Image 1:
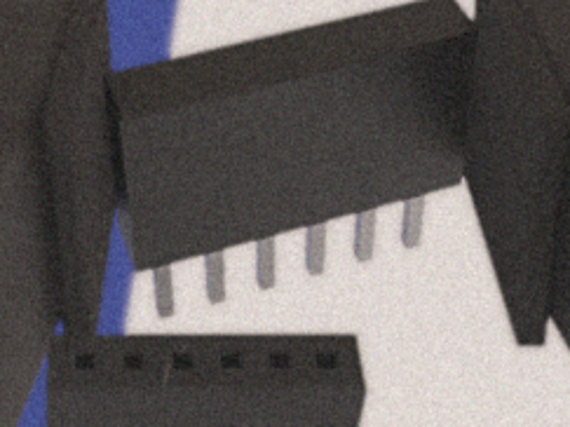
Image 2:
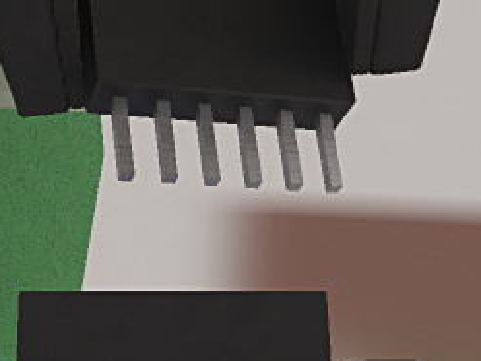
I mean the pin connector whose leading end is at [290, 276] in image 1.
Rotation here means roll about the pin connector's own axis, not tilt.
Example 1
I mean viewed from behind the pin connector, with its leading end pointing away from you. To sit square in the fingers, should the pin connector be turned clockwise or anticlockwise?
clockwise
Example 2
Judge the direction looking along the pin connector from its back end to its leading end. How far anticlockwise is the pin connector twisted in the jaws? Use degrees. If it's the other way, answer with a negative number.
19
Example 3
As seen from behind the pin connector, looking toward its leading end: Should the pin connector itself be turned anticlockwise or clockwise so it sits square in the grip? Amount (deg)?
19° clockwise
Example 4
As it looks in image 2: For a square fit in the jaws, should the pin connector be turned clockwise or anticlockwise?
anticlockwise
